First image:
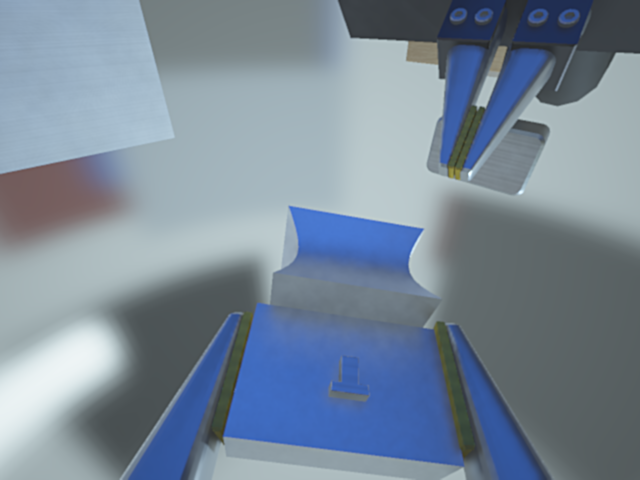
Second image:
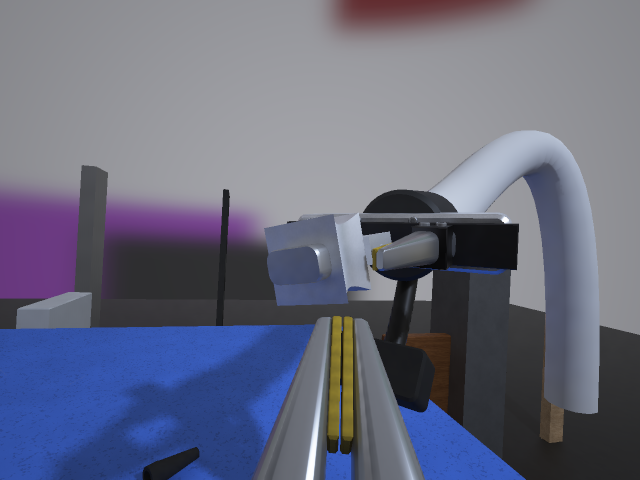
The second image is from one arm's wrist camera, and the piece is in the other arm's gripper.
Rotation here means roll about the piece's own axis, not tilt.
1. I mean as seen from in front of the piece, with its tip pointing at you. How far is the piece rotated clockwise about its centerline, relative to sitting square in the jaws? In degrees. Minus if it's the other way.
-10
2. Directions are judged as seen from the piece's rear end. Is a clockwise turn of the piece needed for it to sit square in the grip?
No
